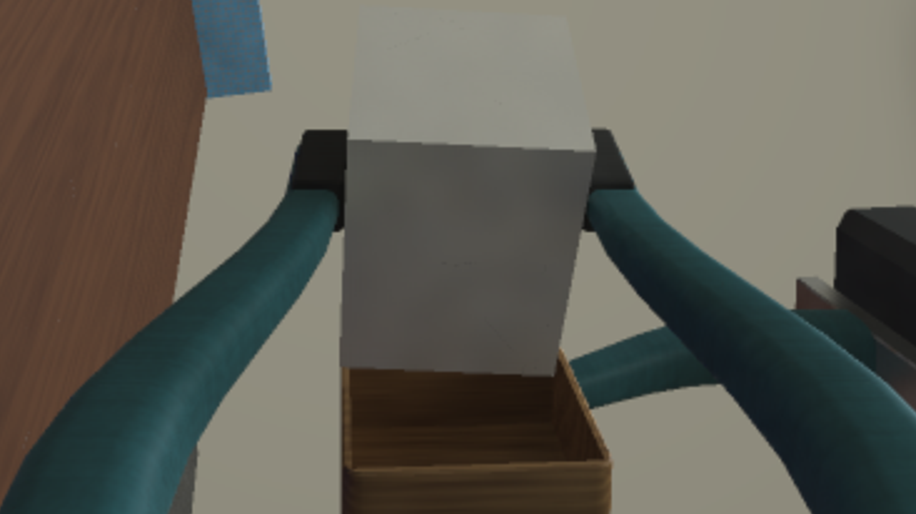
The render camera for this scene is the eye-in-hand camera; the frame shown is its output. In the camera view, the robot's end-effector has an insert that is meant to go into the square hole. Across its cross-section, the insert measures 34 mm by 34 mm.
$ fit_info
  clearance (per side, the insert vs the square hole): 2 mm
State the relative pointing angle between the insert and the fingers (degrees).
75°
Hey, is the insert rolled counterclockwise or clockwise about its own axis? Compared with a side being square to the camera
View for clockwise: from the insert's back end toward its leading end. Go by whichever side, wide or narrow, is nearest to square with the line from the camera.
Counterclockwise
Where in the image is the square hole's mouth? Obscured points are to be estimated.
(464, 399)
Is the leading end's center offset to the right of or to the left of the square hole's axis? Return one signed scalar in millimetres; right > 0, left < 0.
-3.7
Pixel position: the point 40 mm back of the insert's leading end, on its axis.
(464, 102)
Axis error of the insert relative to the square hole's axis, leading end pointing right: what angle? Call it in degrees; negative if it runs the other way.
-4
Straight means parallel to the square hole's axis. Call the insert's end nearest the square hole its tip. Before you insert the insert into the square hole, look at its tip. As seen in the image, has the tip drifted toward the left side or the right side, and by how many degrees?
The left side, 4 degrees
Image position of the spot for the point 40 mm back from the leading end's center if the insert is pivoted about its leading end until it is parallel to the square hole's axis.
(448, 58)
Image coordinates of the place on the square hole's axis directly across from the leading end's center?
(465, 306)
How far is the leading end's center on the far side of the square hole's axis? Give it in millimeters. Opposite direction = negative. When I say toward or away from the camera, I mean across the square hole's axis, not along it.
6.8
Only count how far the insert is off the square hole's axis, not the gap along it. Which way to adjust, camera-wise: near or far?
Near.
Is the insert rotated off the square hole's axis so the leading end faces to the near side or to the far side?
Far side
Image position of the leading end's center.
(444, 288)
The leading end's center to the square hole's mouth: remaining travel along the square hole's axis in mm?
16.1 mm
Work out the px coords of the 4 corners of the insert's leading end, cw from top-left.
(351, 214), (533, 222), (554, 376), (338, 367)
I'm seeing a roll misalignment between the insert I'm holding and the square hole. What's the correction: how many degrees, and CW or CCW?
4° CCW
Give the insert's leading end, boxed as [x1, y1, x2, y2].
[338, 214, 554, 376]
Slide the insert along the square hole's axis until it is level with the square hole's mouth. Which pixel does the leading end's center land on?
(443, 378)
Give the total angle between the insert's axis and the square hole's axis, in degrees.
25°
